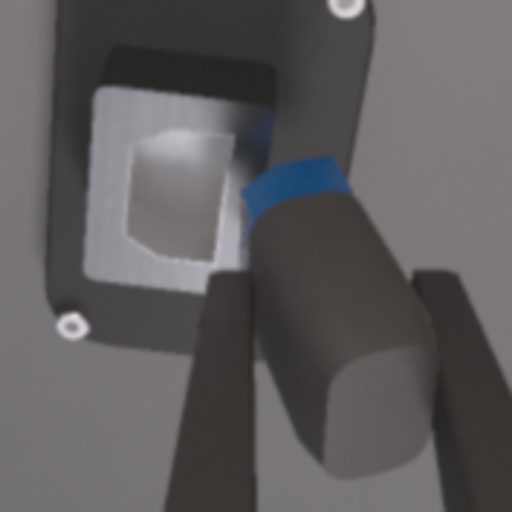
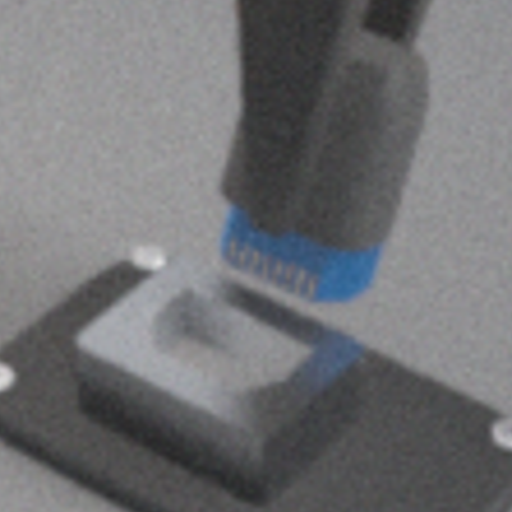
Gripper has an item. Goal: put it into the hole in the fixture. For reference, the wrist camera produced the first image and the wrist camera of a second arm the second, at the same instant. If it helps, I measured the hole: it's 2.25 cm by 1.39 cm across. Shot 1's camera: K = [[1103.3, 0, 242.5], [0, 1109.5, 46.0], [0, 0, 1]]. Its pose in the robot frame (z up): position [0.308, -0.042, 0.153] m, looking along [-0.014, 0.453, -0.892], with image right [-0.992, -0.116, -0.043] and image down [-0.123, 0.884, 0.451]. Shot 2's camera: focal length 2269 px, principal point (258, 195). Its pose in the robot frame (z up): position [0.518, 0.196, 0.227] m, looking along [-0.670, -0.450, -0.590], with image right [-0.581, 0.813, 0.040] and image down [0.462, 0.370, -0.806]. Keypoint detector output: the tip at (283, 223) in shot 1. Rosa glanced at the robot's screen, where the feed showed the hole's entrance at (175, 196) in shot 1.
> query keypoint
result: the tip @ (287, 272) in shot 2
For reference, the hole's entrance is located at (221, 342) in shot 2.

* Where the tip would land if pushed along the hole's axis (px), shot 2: (286, 287)
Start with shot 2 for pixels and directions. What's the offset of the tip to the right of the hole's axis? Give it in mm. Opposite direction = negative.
9.1
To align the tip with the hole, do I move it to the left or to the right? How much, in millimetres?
Left, 9.1 mm
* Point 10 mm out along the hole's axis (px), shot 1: (168, 238)
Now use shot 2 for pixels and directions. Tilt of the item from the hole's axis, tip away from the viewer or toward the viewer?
Toward
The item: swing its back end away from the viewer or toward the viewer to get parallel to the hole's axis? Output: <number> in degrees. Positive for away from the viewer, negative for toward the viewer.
-16
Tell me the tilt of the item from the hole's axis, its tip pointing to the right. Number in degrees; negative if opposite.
-12
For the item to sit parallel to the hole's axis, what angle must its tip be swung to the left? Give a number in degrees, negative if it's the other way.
-12
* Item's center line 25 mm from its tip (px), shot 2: (332, 115)
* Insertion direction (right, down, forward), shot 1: [0.04, -0.45, 0.89]
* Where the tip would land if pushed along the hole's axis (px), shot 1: (283, 211)
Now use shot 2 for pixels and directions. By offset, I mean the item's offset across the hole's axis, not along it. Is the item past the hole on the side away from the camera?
Yes
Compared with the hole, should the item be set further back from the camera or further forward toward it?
Further forward
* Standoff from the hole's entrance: 3.0 mm
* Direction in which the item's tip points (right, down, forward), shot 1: [-0.29, -0.49, 0.82]
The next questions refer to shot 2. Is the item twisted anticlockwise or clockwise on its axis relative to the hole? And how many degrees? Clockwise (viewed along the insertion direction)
Anticlockwise, 7 degrees
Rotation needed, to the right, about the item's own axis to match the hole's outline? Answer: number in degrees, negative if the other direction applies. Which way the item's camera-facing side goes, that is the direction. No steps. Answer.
-7
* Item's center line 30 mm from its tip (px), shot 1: (360, 375)
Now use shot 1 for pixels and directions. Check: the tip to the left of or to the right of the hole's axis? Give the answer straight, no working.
Right
